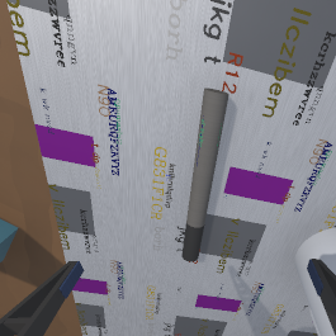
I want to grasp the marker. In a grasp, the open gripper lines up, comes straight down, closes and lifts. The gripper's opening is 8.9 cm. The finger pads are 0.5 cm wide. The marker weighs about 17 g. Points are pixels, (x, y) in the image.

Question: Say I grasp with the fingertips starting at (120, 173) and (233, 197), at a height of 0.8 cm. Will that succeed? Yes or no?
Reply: Yes
